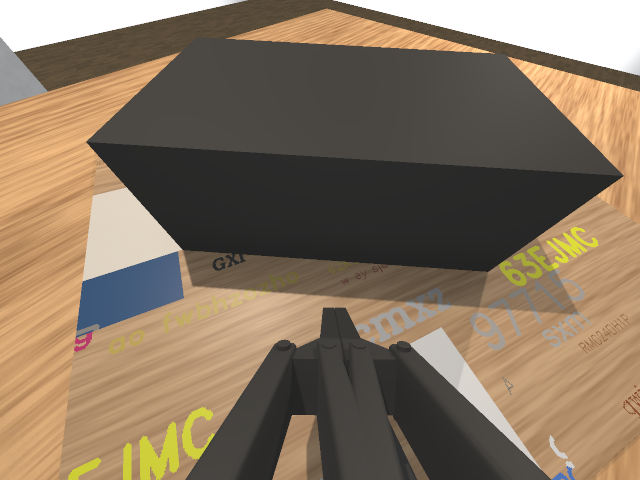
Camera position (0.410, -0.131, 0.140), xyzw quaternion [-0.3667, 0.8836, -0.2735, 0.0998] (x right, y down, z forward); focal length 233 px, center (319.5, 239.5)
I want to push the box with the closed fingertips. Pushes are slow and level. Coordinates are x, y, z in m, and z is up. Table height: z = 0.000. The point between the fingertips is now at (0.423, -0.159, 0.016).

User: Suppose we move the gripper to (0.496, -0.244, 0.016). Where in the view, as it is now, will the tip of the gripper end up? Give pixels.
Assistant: (339, 178)

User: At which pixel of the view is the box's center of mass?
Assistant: (341, 153)

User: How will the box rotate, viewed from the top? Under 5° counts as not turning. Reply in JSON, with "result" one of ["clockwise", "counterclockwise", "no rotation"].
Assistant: {"result": "no rotation"}

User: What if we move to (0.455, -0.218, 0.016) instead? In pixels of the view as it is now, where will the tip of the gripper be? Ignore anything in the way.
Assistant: (358, 227)
